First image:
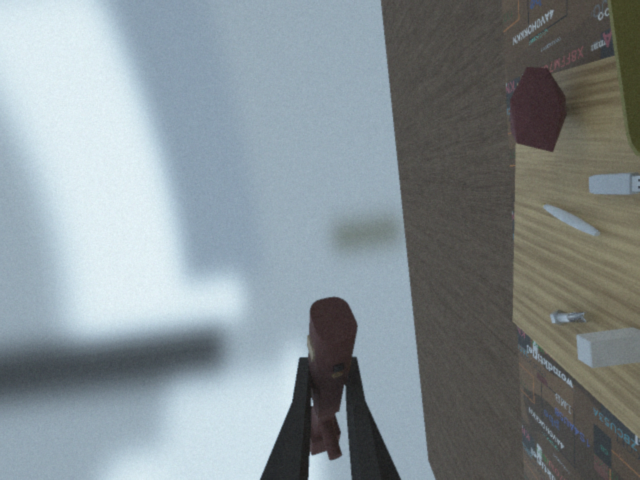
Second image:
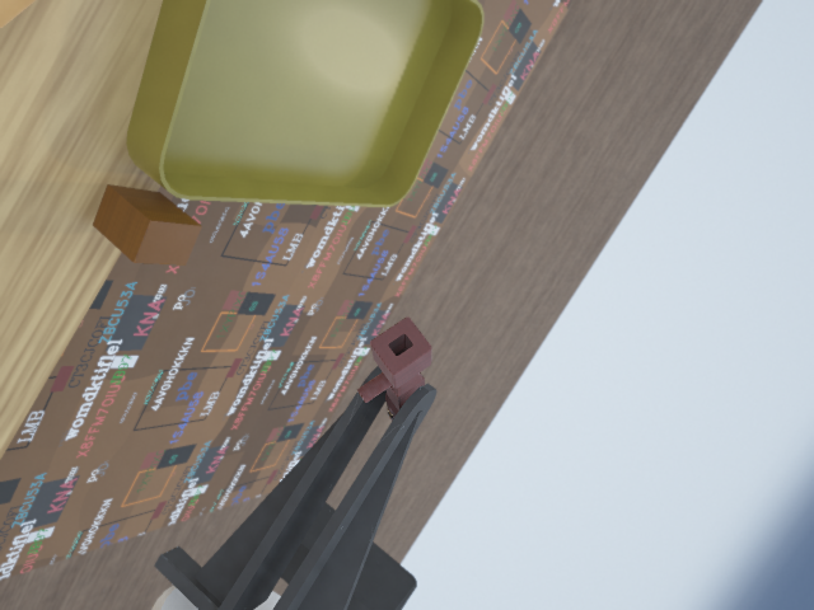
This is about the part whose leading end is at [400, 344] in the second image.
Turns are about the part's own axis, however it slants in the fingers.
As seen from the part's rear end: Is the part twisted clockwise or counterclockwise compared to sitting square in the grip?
Counterclockwise
